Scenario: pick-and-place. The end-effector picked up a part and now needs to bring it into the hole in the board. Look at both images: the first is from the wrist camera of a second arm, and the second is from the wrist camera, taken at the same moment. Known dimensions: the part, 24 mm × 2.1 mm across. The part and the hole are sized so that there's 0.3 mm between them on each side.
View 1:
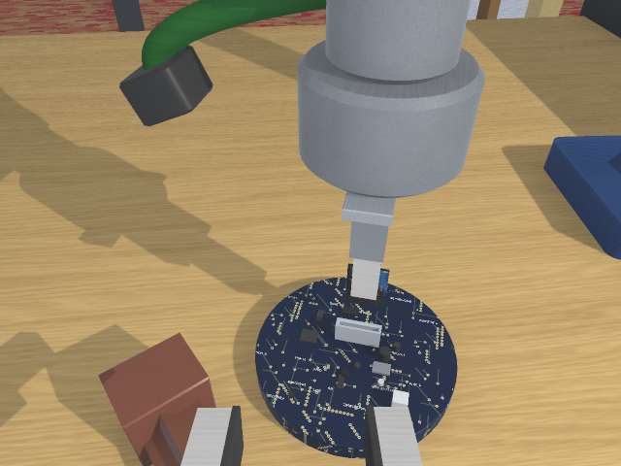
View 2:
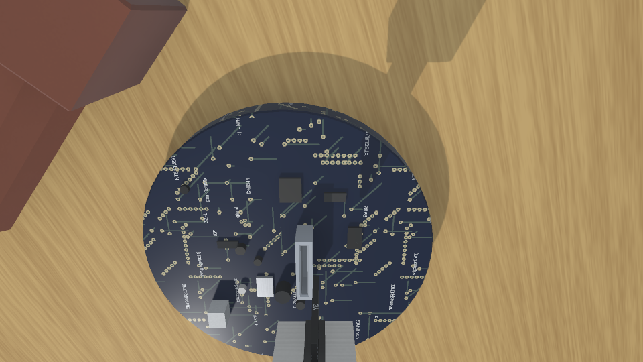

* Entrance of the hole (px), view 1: (358, 325)
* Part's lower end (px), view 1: (364, 303)
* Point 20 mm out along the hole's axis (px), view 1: (360, 304)
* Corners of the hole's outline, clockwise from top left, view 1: (340, 320), (378, 327), (377, 330), (339, 323)
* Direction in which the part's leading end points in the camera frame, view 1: [0.00, 0.75, 0.66]
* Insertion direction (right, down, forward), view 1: [0.00, 0.75, 0.66]
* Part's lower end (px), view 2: (316, 301)
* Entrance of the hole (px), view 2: (304, 271)
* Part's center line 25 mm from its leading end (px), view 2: (315, 354)
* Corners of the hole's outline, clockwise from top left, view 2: (300, 246), (307, 246), (307, 295), (301, 295)
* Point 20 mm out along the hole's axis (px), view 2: (301, 305)
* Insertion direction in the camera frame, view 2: [0.00, -0.40, 0.92]
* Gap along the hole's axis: 0.0154 m
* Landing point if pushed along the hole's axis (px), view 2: (317, 275)
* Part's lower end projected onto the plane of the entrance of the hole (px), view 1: (362, 319)
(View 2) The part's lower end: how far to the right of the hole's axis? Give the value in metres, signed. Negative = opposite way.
+0.0053
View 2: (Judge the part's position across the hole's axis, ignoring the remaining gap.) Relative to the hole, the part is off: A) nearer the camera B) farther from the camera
B
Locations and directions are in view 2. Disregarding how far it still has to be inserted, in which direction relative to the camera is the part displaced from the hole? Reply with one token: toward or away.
away
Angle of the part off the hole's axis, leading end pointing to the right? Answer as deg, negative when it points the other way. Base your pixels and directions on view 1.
0
